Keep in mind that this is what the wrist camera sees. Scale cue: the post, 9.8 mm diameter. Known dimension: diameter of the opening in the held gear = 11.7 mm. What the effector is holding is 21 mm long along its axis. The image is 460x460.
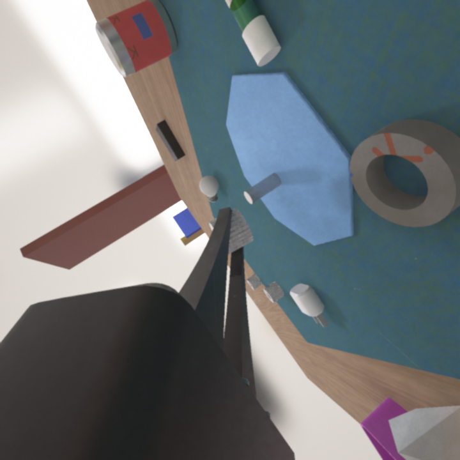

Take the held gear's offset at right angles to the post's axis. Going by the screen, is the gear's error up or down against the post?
The error is down on the screen.

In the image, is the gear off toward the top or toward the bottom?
Bottom

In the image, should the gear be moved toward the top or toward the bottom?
Top

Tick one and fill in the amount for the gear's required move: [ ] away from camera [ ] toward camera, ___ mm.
Toward camera, 5 mm

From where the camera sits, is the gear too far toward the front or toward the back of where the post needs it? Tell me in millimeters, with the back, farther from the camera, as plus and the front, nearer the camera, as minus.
+5 mm

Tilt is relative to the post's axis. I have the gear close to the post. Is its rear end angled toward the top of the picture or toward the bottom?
Top

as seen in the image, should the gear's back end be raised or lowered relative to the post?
it should be lowered.

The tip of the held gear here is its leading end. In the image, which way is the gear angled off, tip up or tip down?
Tip down
